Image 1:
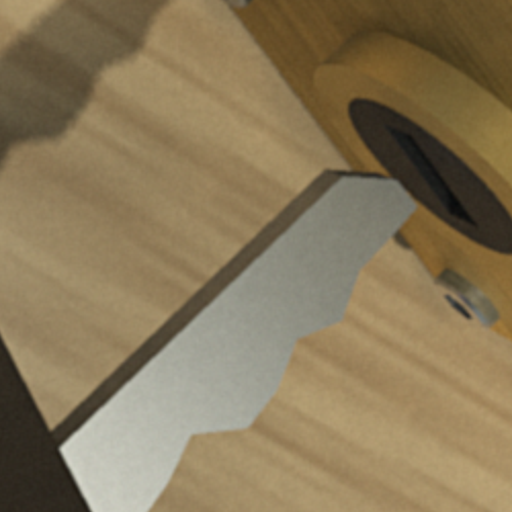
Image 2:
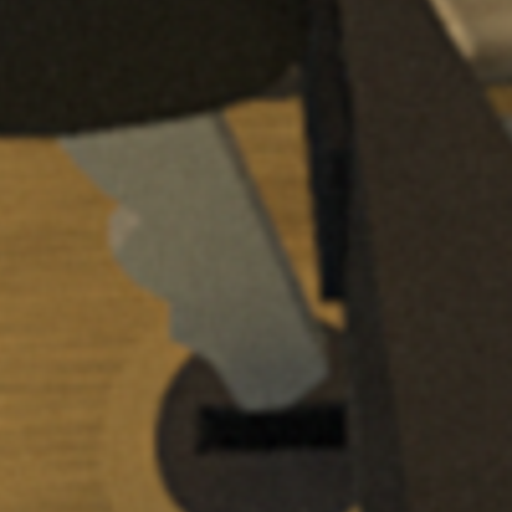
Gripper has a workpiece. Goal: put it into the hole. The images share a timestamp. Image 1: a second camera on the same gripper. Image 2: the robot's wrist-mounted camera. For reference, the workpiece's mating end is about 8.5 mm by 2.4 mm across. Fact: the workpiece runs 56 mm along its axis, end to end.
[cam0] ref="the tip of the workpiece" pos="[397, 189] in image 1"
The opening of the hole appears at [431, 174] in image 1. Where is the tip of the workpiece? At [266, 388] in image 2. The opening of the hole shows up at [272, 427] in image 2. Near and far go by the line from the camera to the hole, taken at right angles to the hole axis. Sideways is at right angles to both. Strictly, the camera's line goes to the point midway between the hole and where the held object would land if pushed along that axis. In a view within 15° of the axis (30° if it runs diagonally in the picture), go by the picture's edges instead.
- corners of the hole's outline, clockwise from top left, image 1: [383, 123], [411, 134], [479, 227], [450, 213]
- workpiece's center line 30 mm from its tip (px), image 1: [100, 477]
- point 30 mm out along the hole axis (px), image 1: [135, 468]
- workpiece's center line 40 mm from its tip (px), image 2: [90, 29]
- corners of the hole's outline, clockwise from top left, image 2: [198, 406], [349, 399], [347, 449], [195, 455]
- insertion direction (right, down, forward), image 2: [0.25, 0.66, 0.71]
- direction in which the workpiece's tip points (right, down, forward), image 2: [0.24, 0.66, 0.71]
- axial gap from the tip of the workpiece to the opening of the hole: 0.22 cm
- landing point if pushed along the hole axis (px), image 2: [274, 405]
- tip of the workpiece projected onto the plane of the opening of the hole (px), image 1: [417, 168]

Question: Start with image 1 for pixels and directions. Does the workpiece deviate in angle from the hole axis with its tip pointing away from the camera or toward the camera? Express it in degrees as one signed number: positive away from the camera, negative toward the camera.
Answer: 0

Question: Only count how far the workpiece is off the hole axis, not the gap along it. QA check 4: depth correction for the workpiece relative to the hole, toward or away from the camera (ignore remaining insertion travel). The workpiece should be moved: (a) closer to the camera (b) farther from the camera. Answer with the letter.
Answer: a

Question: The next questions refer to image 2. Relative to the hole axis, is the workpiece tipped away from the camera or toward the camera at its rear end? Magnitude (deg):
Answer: 0°
